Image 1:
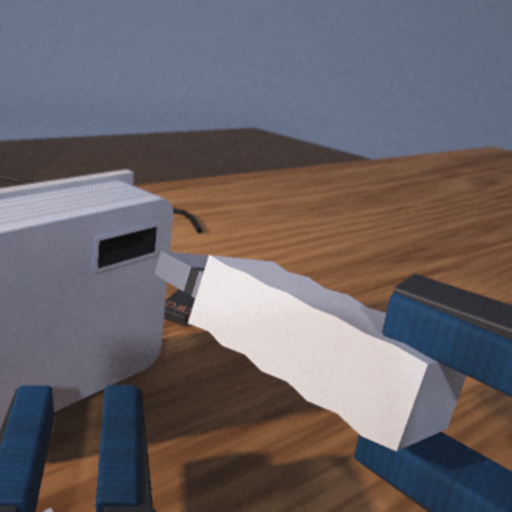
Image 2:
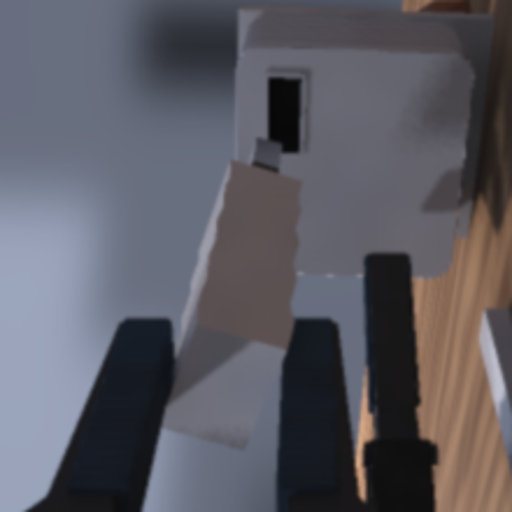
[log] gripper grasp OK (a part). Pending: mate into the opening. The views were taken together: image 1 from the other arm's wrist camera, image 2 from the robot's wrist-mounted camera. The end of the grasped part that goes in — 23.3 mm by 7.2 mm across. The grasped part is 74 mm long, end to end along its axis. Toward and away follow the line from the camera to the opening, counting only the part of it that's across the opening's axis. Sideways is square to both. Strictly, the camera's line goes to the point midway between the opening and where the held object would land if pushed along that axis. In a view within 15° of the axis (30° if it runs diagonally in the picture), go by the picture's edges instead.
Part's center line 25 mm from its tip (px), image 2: (248, 228)

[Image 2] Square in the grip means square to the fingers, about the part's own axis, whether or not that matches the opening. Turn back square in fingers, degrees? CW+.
-19°

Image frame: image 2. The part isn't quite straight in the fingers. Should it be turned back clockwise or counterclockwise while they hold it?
It should be turned back counterclockwise, 19 degrees.
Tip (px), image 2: (257, 173)
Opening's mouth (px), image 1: (128, 246)

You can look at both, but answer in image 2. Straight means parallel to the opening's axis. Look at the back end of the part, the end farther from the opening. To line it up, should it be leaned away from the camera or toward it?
Toward it

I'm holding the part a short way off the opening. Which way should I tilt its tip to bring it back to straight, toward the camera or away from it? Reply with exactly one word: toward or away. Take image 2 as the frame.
away

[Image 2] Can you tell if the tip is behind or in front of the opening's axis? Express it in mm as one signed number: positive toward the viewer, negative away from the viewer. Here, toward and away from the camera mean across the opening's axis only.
-3.5

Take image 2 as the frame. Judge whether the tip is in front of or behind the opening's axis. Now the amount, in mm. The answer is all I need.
3.5 mm behind
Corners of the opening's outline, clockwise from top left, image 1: (99, 240), (157, 226), (155, 252), (97, 268)
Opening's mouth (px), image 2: (284, 116)
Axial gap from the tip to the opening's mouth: 29.8 mm
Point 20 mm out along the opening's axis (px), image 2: (281, 147)
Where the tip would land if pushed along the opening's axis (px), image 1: (122, 232)
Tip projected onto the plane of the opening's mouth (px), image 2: (264, 124)

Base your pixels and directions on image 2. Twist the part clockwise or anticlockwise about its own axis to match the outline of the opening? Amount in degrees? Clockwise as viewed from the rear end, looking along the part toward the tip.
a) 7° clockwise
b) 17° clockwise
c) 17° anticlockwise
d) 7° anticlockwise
c
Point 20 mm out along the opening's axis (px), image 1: (166, 267)
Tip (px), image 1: (183, 263)

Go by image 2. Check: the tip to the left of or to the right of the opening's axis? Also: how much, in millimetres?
5.9 mm left

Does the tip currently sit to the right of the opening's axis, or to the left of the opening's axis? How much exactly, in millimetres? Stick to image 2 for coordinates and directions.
5.9 mm left

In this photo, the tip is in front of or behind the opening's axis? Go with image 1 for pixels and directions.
In front

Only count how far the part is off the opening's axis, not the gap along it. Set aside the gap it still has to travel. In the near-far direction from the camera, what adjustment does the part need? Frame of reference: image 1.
Move it farther from the camera.
